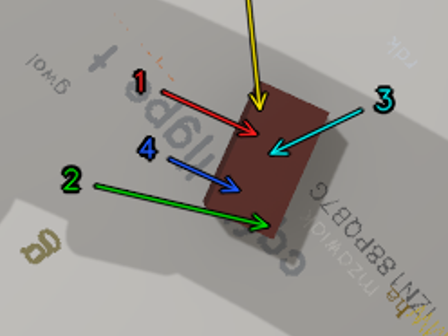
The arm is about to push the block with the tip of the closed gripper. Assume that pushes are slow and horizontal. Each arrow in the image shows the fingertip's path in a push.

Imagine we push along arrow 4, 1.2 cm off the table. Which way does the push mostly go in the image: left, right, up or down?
right

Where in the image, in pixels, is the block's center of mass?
(264, 157)

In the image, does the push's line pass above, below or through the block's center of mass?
Below it

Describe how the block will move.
It slides, and turns counterclockwise by about 25° (seen from above).
